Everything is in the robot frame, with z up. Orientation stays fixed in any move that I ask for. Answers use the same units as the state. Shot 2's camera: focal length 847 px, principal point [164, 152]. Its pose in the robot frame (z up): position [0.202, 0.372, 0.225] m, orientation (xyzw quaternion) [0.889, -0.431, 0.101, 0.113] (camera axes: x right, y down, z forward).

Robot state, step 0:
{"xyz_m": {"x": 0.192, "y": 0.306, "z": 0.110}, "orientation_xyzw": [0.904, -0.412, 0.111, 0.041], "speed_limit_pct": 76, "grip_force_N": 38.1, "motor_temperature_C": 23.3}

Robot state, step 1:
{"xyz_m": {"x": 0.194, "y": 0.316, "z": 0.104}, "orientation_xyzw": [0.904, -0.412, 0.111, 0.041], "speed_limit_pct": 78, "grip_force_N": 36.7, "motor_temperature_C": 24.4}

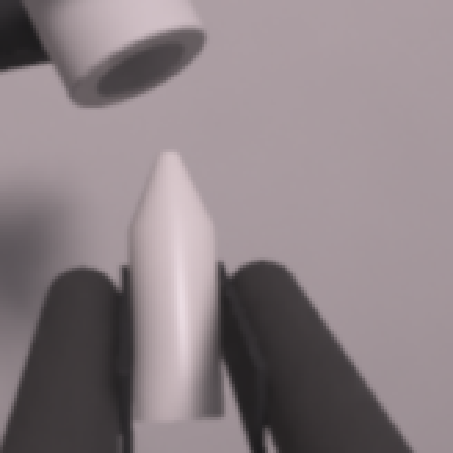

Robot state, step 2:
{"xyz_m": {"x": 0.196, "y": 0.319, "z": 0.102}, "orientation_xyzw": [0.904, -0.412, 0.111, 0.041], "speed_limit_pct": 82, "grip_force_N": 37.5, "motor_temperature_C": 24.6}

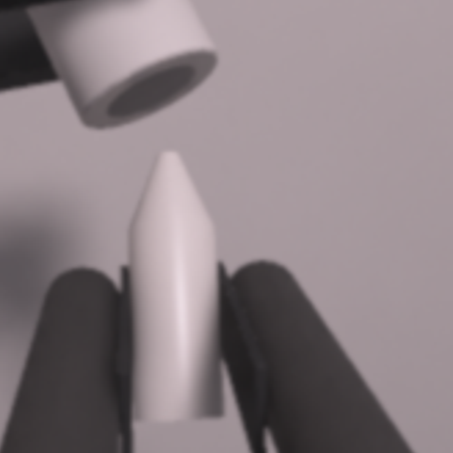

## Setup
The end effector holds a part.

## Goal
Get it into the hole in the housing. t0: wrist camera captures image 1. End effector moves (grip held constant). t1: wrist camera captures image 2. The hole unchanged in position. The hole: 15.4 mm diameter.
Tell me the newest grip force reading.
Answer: 37.5 N
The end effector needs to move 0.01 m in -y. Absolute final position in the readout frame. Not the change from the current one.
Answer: {"x": 0.196, "y": 0.309, "z": 0.102}
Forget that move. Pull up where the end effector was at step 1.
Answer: {"x": 0.194, "y": 0.316, "z": 0.104}
